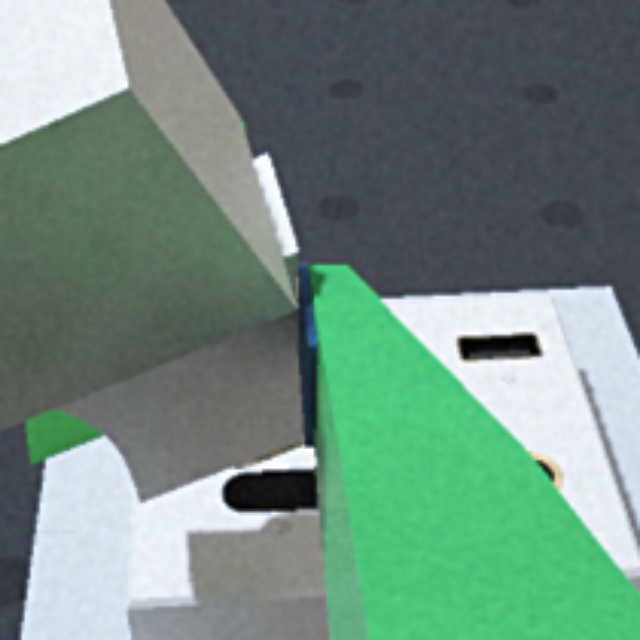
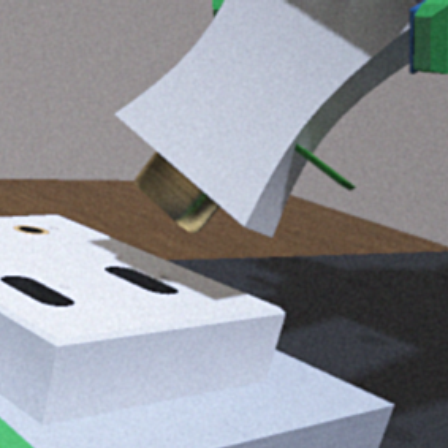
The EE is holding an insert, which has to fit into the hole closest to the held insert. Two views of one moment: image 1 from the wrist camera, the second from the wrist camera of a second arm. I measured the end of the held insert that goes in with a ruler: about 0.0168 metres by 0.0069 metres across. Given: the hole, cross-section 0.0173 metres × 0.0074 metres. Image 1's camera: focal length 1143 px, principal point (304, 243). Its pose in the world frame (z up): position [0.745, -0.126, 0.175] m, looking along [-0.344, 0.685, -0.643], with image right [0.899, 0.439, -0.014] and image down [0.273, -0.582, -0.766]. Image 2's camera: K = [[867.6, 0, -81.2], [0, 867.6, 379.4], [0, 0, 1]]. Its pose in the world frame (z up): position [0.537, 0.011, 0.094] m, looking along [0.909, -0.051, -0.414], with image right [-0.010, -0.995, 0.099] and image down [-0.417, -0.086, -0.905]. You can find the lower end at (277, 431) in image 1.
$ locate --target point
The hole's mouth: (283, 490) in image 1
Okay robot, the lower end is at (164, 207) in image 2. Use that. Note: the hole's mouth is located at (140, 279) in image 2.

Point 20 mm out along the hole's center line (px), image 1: (279, 391)
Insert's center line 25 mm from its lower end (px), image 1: (203, 357)
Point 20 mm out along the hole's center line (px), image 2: (162, 175)
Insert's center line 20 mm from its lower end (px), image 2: (238, 115)
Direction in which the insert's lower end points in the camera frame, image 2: [-0.52, 0.72, 0.46]
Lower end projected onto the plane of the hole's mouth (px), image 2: (148, 279)
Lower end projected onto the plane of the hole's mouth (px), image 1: (280, 499)

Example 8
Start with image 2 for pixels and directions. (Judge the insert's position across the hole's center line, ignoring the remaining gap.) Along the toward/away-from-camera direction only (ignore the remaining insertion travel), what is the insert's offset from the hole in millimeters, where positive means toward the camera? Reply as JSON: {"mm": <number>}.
{"mm": -0.9}

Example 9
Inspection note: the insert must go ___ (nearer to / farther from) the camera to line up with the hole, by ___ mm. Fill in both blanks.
Nearer to, 0.9 mm

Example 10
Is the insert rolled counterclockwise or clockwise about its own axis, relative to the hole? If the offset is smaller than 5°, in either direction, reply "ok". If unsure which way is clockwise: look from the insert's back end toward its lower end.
Counterclockwise

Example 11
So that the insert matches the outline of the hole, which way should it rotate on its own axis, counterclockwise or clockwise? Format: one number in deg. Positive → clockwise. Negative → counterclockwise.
+8

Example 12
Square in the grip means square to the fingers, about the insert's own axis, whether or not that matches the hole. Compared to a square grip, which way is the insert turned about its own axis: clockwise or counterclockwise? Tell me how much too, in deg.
Counterclockwise, 15°

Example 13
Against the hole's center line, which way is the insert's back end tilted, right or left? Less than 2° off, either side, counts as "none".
Right

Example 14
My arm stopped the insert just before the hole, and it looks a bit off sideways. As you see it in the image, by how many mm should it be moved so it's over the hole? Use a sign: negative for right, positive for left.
+1.4 mm

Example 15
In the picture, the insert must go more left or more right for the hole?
More left

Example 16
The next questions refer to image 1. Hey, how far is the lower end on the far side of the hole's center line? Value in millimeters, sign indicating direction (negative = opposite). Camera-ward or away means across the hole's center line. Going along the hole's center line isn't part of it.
-1.7

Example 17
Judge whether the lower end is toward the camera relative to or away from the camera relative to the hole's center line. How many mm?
Toward, 1.7 mm
